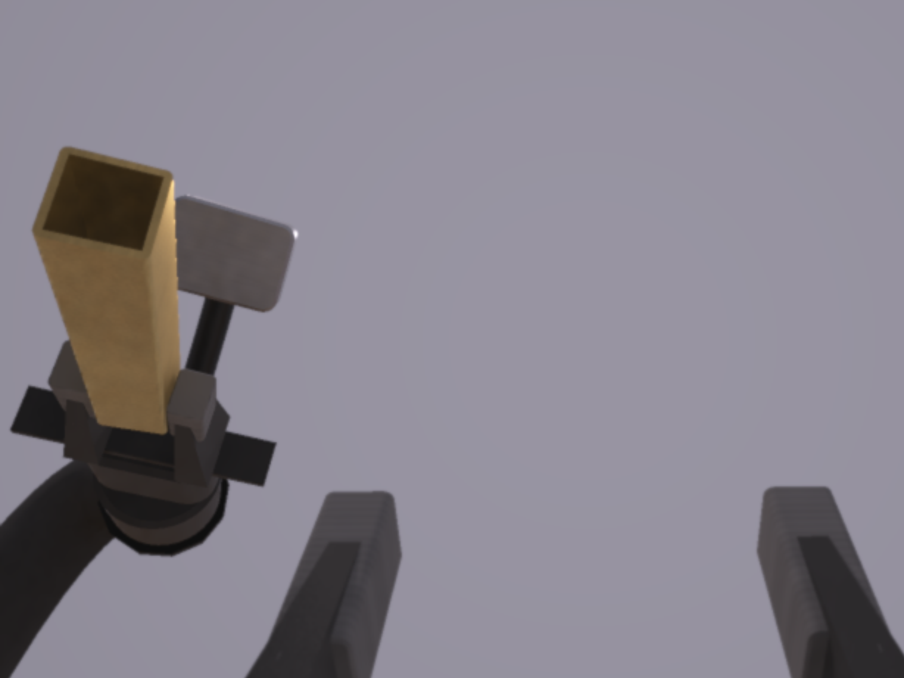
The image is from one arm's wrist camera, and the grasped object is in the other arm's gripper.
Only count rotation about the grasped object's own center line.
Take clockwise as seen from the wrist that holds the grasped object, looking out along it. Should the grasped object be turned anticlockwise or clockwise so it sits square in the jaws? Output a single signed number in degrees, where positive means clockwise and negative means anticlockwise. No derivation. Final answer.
-5
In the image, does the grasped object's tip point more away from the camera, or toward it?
toward
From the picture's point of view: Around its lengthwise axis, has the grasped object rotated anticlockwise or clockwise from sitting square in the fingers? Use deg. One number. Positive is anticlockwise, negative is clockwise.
5
